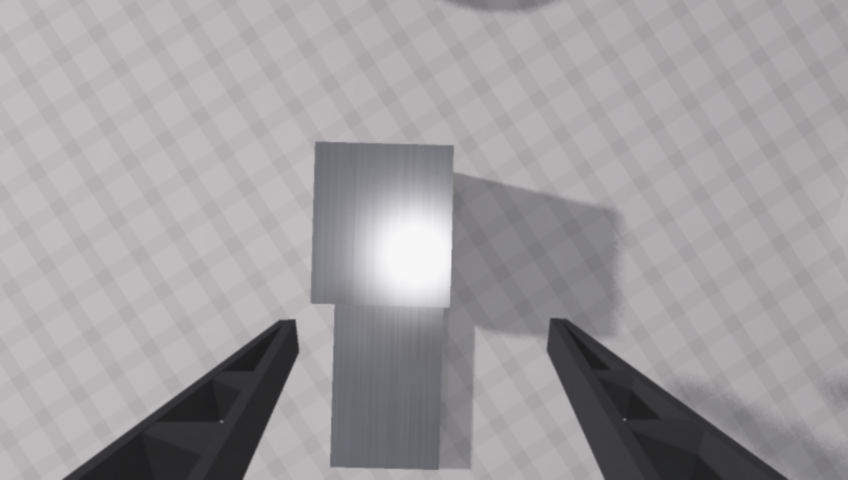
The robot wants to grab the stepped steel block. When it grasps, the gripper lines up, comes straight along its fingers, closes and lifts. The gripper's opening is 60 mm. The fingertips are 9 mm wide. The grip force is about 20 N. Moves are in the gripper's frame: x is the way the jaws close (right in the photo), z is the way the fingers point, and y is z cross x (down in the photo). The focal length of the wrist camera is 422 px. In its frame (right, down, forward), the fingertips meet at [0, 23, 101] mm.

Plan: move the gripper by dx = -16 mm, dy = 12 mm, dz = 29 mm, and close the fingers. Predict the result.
The fingers miss it, and close on air.

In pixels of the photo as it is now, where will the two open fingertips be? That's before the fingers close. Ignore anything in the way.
[275, 317] and [466, 316]

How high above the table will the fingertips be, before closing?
57 mm

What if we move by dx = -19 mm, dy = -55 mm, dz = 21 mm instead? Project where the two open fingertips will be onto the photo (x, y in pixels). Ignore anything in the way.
[221, 91] and [469, 90]

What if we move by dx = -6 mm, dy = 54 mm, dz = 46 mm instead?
[328, 390] and [484, 389]

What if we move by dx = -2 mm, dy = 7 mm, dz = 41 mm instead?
[328, 287] and [507, 286]

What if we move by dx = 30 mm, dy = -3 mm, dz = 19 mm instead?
[422, 288] and [637, 287]
